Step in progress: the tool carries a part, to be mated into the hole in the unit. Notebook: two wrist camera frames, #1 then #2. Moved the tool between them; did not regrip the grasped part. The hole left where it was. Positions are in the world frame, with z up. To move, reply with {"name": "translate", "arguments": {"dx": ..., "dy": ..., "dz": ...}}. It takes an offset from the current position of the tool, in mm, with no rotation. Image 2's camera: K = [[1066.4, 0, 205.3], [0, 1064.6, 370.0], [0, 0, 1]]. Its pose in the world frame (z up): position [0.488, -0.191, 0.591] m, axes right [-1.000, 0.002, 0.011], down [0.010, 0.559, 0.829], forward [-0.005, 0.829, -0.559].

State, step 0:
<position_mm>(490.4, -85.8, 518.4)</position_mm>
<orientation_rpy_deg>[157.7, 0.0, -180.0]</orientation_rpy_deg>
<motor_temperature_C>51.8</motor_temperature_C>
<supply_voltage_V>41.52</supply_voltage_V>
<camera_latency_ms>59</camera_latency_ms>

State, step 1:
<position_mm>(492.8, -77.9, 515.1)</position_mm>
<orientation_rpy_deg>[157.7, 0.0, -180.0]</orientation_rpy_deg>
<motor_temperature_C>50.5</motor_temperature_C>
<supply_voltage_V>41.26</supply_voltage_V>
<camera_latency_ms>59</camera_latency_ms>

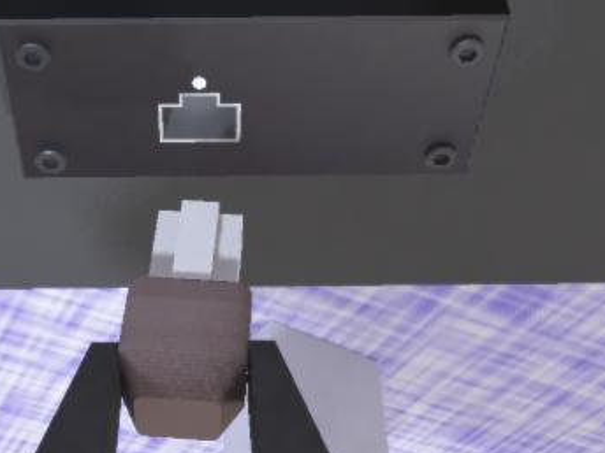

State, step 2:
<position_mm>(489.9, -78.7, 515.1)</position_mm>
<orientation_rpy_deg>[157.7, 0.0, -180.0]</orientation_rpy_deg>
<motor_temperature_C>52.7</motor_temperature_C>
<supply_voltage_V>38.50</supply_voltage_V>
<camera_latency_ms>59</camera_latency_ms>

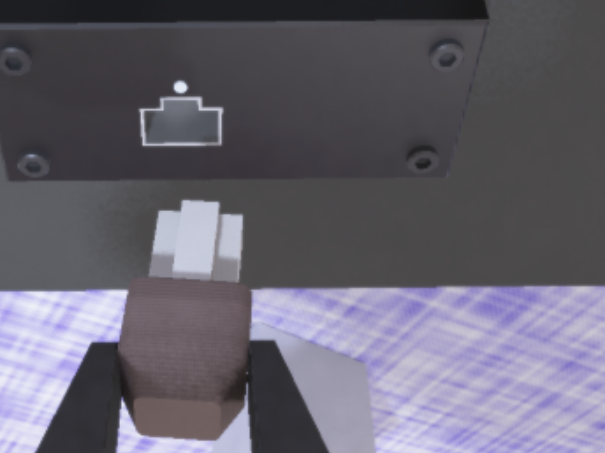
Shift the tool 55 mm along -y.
{"name": "translate", "arguments": {"dx": 0.0, "dy": -55.0, "dz": 0.0}}
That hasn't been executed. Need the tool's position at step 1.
(492.8, -77.9, 515.1)
